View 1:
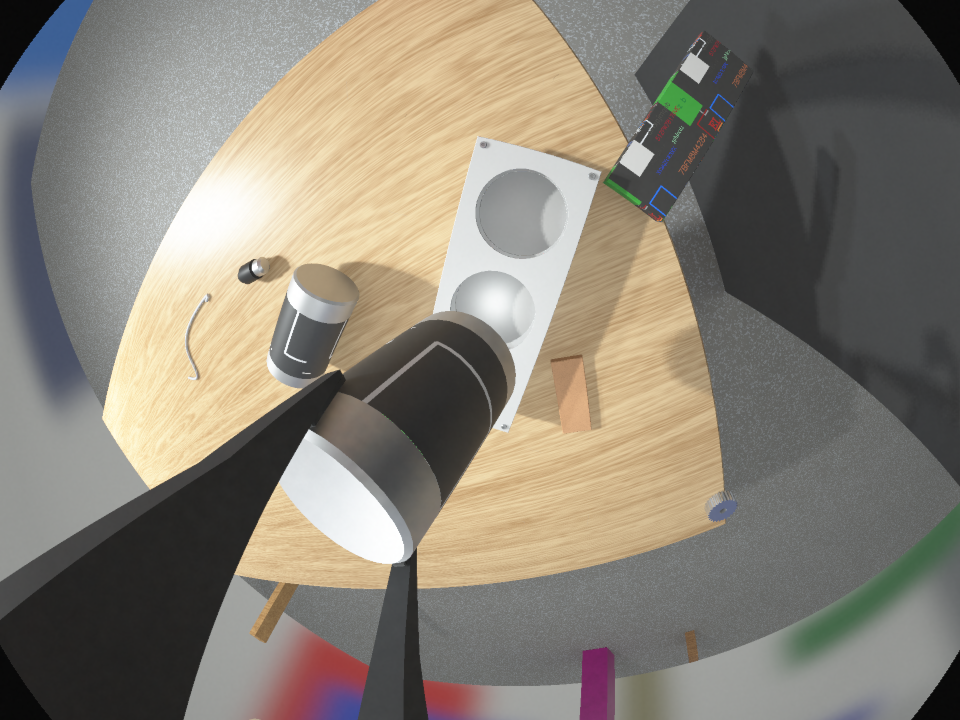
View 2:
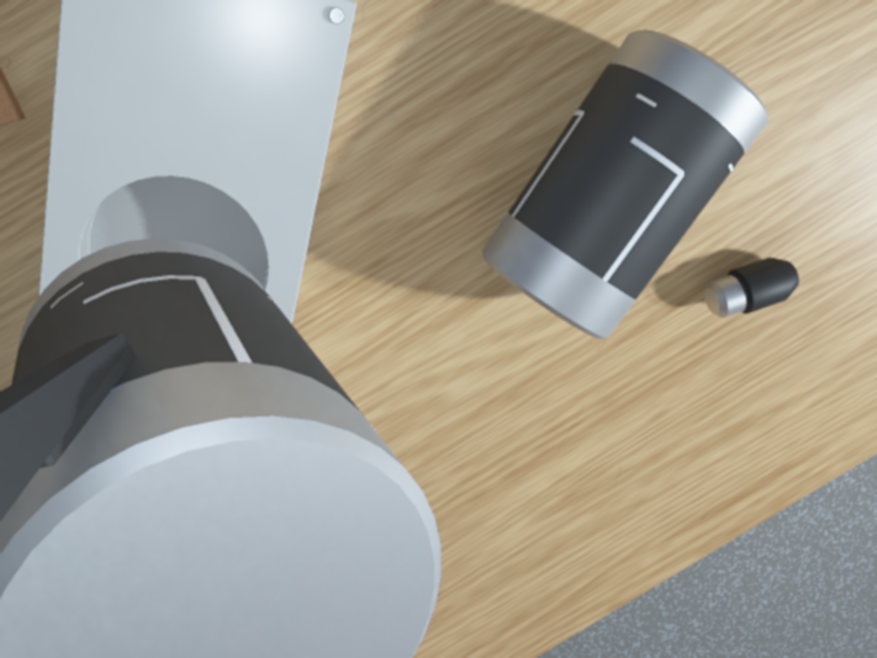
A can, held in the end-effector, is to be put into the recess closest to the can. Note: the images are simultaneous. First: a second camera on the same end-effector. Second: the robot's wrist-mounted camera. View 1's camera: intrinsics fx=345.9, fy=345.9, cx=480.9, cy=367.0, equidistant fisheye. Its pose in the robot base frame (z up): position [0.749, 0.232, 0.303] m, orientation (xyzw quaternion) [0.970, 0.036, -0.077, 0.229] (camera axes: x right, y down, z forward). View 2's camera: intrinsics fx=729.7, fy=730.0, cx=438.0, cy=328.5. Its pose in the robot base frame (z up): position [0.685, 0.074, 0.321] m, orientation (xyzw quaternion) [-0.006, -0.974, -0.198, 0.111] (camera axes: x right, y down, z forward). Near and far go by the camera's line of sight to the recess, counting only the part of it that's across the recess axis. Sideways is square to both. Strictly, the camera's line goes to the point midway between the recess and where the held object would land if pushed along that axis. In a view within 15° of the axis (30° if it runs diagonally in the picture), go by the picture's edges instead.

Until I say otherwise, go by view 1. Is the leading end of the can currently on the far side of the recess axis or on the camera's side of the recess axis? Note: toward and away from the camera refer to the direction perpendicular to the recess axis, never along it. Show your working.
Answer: View 1: leading end at (460, 366), recess at (492, 313)
View 2: leading end at (159, 357), recess at (176, 266)
Let g be the gap along the axis, d the offset away from view 1's camera, and s the offset to the right in view 1
s ≈ -3.2 mm
In view 1 it looks 31.5 mm out along the axis: 0.33 g + 0.95 d + 0.02 s = 31.5
In view 2 it looks 22.8 mm out along the axis: 0.32 g - 0.95 d = 22.8
Solving: g = 83.6 mm, d = 4.2 mm
Answer: far side
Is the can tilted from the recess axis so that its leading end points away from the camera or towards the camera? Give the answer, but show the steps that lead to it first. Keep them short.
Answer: If it were straight, the can would be seen about 29° from end-on
It's seen about 37° from end-on
Its tail end leans 37 - 29 = 8° away from the camera, so its leading end points towards the camera
Answer: towards
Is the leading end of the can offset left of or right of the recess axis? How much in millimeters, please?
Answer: left, 3.2 mm
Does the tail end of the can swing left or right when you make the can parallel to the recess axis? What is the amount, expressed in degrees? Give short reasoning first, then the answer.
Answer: Leading end at (460, 366)
50 mm back along its center line: (408, 419)
If it were straight, that would be at (432, 421)
The difference has a component of 22.8 px left
At about 2.5 px/mm, that's 22.8 / 2.5 = 9.1 mm
Its tail end leans asin(9.1 / 50) = 10° that way, so its leading end points right
Answer: right, 10°
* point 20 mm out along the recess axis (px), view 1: (488, 321)
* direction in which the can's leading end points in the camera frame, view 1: [0.37, -0.44, 0.82]
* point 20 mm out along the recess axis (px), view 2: (170, 284)
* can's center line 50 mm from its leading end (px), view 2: (186, 453)
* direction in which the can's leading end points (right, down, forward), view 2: [-0.42, -0.33, 0.85]
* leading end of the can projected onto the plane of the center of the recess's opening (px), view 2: (189, 257)
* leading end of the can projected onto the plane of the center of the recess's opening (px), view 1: (485, 316)
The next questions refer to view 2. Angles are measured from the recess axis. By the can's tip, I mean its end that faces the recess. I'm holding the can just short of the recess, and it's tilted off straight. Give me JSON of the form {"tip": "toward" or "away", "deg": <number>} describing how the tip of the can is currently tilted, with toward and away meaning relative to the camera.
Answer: {"tip": "away", "deg": 7}
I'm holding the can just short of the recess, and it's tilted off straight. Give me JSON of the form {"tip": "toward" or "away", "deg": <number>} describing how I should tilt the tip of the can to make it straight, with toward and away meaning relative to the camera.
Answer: {"tip": "toward", "deg": 7}
